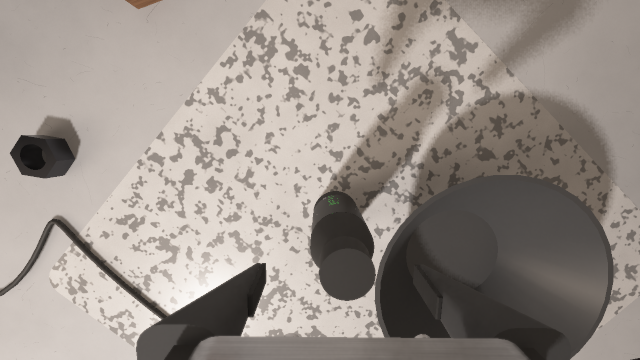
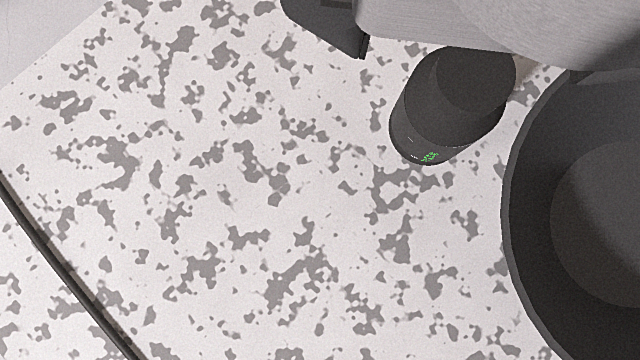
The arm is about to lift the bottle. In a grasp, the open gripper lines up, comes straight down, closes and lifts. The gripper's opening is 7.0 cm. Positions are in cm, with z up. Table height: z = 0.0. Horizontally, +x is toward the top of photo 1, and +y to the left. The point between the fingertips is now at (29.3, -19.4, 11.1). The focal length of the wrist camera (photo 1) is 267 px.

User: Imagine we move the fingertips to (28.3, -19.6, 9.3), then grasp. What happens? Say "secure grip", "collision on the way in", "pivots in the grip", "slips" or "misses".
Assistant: secure grip
